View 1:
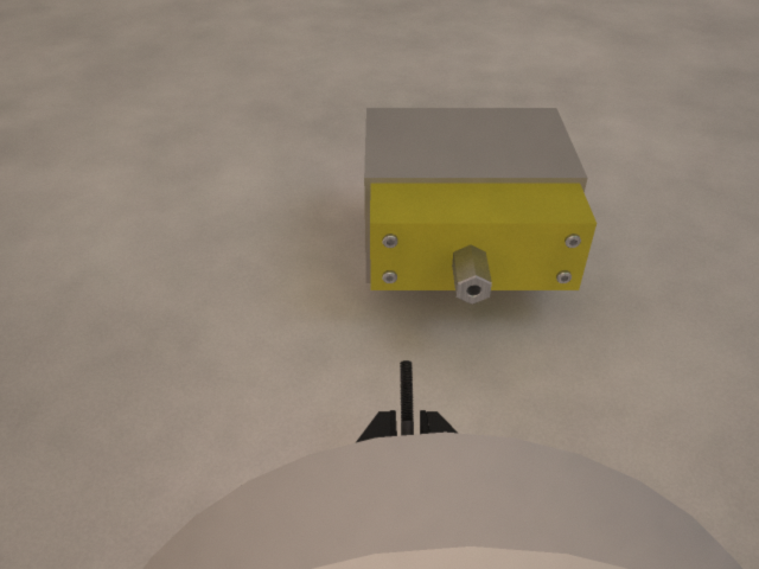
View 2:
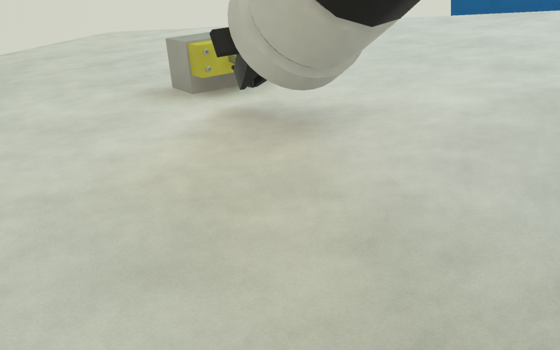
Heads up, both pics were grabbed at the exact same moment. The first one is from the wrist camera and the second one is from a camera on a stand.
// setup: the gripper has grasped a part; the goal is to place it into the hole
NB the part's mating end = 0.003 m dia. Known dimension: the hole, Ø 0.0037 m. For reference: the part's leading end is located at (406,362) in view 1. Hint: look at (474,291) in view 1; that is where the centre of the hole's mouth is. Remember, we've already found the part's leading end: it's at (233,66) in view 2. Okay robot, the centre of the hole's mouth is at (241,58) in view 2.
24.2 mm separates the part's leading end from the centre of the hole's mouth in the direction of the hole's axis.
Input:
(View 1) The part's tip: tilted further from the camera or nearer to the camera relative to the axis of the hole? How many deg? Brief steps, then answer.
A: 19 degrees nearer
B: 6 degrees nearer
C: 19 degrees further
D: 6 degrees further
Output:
If it were straight, the part would be seen about 48° from end-on
It's seen about 67° from end-on
Its rear end leans 67 - 48 = 19° further from the camera, so its tip points nearer to the camera
Final answer: A
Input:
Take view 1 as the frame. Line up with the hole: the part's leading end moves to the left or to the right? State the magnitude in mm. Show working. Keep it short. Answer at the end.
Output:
Tip at (406,362), hole at (474,291)
Gap along the axis ≈ 24.2 mm
Pushed straight in, it lands at (403,294)
Its miss has a component of 70.7 px to the left
Scale that way ≈ 3.8 px/mm
Offset = 70.7 / 3.8 = 18.6 mm
Final answer: Right, 18.6 mm
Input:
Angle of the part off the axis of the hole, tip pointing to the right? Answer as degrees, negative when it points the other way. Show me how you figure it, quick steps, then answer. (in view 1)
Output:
Tip at (406,362)
10 mm back along its center line: (406,402)
If it were straight, that would be at (407,395)
The difference has a component of 1.9 px to the left
At about 4.39 px/mm, that's 1.9 / 4.39 = 0.4 mm
Its rear end leans asin(0.4 / 10) = 2° that way, so its tip points to the right
Final answer: 2
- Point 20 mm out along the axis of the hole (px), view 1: (483,346)
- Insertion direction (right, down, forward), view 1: [0.00, -0.66, 0.75]
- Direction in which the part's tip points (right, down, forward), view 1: [0.00, -0.87, 0.50]
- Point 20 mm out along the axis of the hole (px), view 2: (253,60)
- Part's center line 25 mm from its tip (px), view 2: (249,82)
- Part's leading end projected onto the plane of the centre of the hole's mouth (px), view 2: (218,63)
